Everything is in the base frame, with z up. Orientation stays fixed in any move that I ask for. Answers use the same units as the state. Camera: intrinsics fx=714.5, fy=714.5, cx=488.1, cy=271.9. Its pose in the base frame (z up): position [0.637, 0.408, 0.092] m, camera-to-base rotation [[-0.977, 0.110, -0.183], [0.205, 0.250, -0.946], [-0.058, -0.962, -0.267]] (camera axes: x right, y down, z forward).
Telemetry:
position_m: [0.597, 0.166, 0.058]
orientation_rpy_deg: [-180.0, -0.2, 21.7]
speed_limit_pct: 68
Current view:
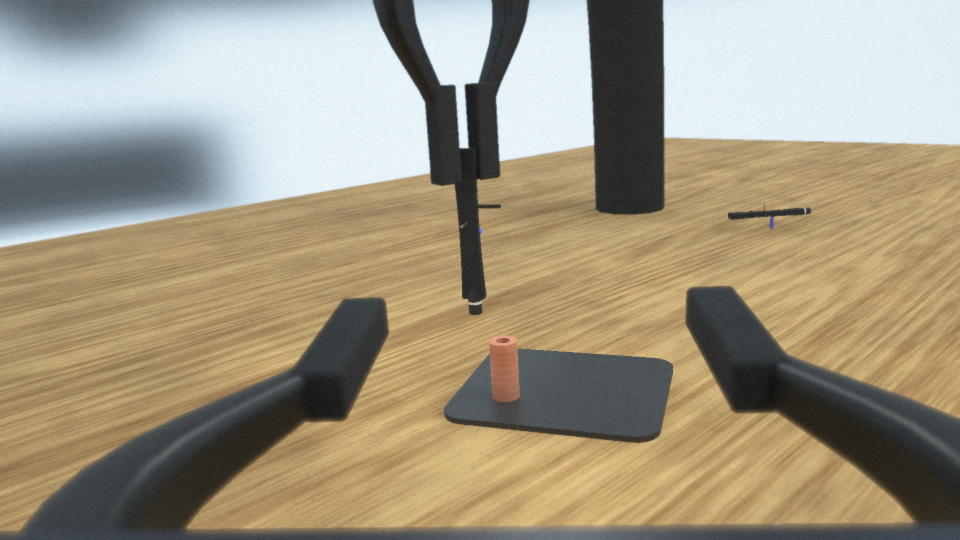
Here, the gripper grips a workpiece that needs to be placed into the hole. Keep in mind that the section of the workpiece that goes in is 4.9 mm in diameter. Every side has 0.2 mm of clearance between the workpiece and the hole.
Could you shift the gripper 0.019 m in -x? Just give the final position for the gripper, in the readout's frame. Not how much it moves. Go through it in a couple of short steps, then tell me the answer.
Now at [0.597, 0.166, 0.058]
Move by [-0.019, 0.000, 0.000]
x: 0.597 - 0.019 = 0.578
y: 0.166 + 0.000 = 0.166
z: 0.058 + 0.000 = 0.058
Final answer: [0.578, 0.166, 0.058]

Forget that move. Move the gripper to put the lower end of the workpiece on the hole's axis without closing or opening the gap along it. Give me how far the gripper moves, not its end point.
[-0.010, -0.004, 0.000]

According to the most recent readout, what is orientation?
[-180.0, -0.2, 21.7]
